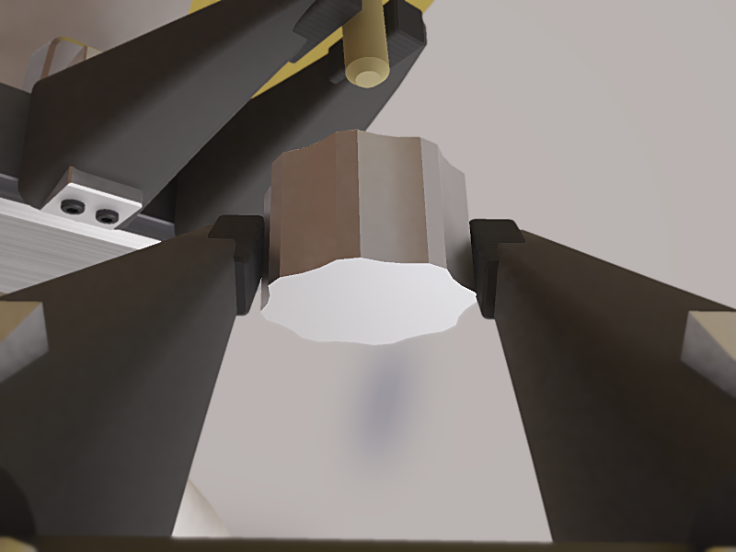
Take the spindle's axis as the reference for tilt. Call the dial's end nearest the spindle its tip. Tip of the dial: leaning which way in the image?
Right
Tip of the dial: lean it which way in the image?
Left
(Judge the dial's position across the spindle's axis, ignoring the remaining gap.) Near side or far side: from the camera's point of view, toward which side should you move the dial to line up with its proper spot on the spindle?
Far side
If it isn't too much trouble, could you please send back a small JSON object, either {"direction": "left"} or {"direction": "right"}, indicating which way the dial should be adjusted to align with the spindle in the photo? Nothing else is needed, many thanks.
{"direction": "right"}
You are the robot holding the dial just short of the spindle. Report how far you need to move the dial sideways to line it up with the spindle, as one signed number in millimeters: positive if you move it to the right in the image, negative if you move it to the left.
+2.2 mm
